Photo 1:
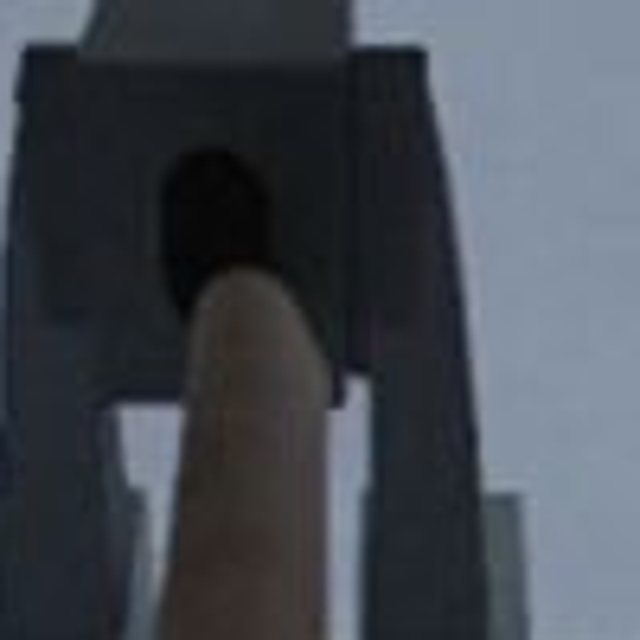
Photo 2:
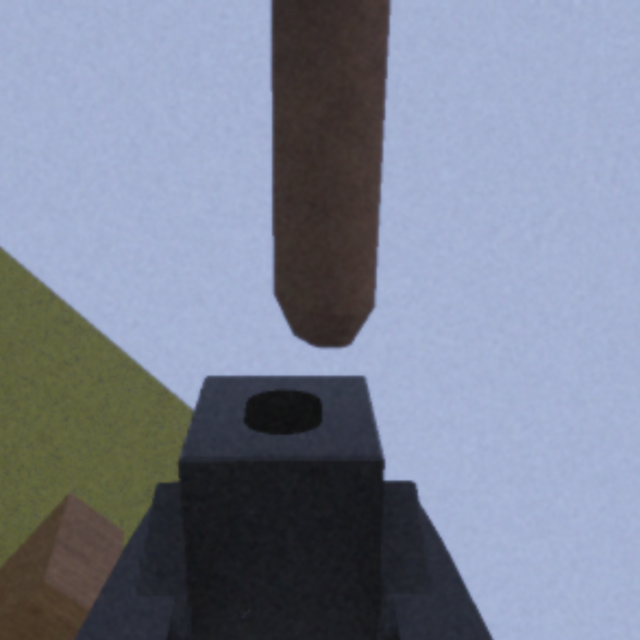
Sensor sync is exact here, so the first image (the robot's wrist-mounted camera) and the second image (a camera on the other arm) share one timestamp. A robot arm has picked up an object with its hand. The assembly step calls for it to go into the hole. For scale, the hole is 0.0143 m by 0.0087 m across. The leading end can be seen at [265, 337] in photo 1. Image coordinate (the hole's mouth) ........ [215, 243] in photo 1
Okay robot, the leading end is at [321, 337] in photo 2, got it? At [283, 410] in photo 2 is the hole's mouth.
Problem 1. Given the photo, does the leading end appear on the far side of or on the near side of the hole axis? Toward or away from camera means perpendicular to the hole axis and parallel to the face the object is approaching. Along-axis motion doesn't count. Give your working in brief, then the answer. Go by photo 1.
Photo 1: leading end at [265, 337], hole at [215, 243]
Photo 2: leading end at [321, 337], hole at [283, 410]
Let g be the gap along the axis, d the offset away from photo 1's camera, and s the offset to the right in photo 1
s ≈ 4.8 mm
In photo 1 it looks 5.7 mm out along the axis: 0.31 g + 0.95 d - 0.04 s = 5.7
In photo 2 it looks 7.4 mm out along the axis: 0.94 g - 0.34 d - 0.07 s = 7.4
Solving: g = 9.4 mm, d = 3.1 mm
=> Far side
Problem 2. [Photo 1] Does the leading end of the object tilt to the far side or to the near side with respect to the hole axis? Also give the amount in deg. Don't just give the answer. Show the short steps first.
If it were straight, the object would be seen about 20° from end-on
It's seen about 20° from end-on
Its back end leans 20 - 20 = 0°
=> 0 degrees
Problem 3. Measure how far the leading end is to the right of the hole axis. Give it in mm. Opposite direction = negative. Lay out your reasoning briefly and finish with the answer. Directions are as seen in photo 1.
Leading end at [265, 337], hole at [215, 243]
Gap along the axis ≈ 9.3 mm
Pushed straight in, it lands at [270, 295]
Its miss has a component of 60.9 px right
Scale that way ≈ 12.79 px/mm
Offset = 60.9 / 12.79 = 4.8 mm
=> 4.8
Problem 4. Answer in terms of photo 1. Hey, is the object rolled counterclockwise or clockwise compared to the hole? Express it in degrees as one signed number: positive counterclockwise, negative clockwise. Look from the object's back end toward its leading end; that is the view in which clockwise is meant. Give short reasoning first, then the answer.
Across its leading end, its midline runs from [238, 350] to [291, 323]
Matched to the hole, that would run from [235, 336] to [295, 337]
So it's rolled about 26° counterclockwise
=> 26
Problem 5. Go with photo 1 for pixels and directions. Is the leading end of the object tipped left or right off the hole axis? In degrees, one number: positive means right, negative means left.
-1
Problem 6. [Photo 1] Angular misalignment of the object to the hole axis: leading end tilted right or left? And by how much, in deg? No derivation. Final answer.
Left, 1 degree
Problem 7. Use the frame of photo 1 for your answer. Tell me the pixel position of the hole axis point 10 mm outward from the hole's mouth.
[208, 287]
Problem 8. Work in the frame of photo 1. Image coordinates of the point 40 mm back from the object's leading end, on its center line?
[250, 568]
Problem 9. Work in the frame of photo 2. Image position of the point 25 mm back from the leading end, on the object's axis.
[327, 58]
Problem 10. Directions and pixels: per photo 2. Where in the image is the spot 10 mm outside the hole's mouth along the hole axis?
[282, 321]
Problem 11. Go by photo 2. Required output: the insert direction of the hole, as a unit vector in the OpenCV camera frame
[0.00, 0.88, 0.47]
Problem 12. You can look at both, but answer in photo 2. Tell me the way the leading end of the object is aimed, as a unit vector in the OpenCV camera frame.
[-0.02, 0.88, 0.48]
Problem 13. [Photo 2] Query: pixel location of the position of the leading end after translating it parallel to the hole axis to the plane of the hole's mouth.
[321, 423]
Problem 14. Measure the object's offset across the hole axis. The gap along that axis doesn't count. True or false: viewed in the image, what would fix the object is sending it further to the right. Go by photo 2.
False
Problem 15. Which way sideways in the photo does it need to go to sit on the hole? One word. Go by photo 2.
left
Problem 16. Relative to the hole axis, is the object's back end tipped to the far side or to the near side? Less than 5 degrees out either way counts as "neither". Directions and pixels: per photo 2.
neither
